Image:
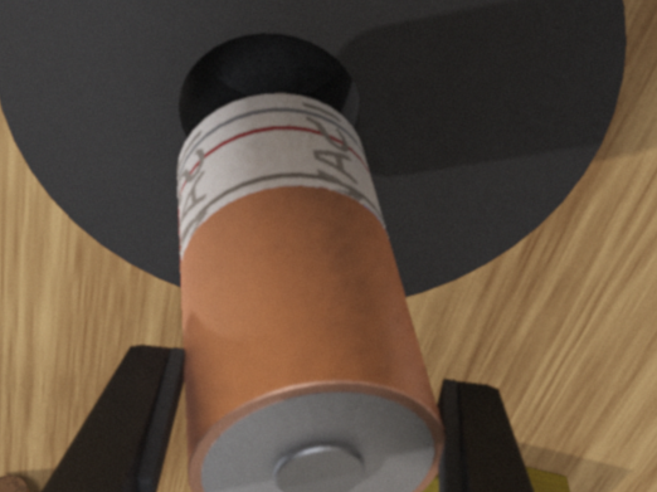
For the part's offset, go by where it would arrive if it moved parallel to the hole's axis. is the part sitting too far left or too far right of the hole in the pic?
too far right
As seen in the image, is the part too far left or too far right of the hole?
Too far right
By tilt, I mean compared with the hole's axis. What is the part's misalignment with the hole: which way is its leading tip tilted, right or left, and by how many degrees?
Left, 7 degrees
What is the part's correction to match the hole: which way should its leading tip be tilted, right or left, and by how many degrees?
Right, 7 degrees
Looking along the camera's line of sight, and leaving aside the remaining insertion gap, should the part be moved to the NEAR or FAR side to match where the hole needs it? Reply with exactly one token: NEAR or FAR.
NEAR
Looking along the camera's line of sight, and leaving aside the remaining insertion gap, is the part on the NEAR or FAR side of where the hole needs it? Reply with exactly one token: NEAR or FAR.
FAR
